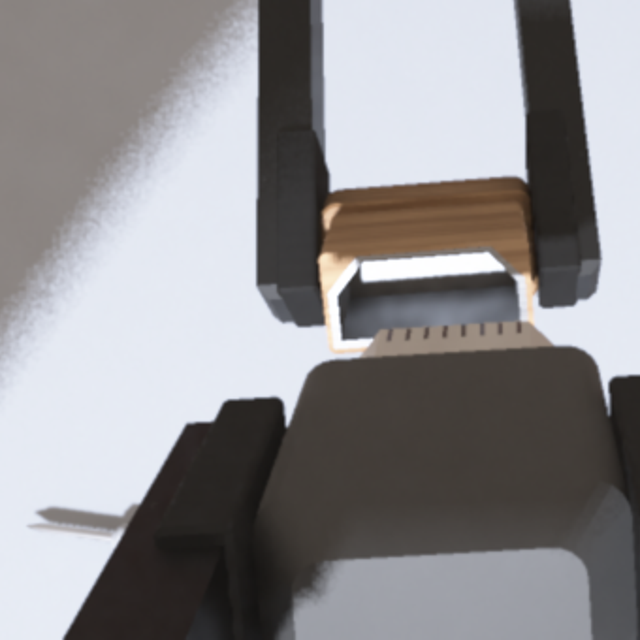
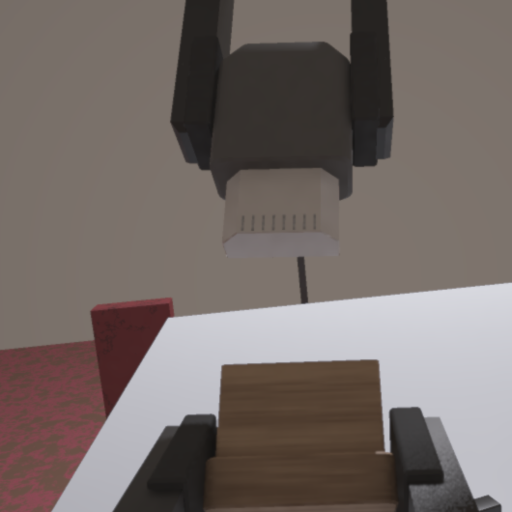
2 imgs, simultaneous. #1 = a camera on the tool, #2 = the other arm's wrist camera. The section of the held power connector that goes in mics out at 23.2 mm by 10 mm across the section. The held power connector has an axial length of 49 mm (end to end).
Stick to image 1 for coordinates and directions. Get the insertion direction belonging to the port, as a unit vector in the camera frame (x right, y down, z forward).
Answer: [-0.02, -0.22, 0.97]

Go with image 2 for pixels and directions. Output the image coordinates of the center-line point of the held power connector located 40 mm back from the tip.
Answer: (286, 91)

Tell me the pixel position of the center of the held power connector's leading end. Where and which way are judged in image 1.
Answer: (458, 367)

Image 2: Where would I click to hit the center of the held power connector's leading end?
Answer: (280, 245)

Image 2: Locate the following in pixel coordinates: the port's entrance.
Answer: (302, 376)

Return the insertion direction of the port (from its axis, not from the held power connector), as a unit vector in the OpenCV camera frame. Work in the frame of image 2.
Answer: [0.03, 0.87, -0.50]

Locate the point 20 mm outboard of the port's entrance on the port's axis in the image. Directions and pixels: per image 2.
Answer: (301, 280)

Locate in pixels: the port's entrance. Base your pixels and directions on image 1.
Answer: (427, 296)

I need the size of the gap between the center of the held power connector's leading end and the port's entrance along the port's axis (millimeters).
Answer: 27 mm

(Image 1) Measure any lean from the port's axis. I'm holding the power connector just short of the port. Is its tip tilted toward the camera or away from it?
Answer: Away from the camera.

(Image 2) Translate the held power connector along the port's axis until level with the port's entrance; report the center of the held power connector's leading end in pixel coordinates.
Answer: (279, 373)

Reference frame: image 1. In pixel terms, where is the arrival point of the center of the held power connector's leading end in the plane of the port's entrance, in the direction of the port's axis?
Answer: (456, 278)

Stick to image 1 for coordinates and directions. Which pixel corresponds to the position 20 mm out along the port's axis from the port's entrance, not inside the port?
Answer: (424, 361)

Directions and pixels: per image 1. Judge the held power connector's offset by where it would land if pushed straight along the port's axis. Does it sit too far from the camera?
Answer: No.

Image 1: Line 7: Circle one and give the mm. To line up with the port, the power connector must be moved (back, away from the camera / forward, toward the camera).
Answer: Back, away from the camera, 3 mm

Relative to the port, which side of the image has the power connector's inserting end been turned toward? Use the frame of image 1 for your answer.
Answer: Right

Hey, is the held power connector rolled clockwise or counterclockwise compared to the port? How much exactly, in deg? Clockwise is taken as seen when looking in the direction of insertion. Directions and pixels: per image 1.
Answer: 0°

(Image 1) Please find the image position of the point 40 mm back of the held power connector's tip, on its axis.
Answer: (446, 561)
